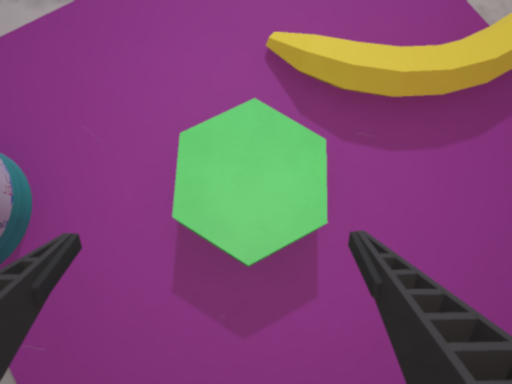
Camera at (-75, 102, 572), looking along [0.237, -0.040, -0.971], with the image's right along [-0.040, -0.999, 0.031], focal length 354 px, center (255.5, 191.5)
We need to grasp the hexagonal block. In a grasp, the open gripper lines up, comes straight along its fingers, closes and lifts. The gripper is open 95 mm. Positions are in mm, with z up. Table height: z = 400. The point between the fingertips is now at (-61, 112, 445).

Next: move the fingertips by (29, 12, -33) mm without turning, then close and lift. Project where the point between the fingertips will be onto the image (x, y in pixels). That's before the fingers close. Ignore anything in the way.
(195, 185)

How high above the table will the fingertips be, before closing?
12 mm

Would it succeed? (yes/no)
no
